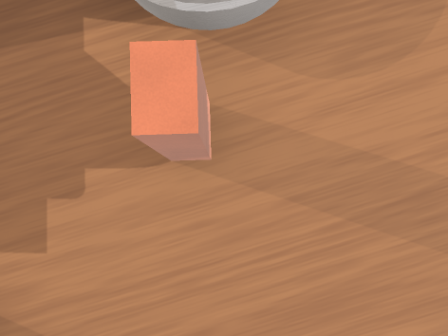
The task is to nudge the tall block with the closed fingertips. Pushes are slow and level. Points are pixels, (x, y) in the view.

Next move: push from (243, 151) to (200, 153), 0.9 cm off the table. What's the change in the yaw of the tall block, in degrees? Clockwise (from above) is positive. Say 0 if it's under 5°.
16
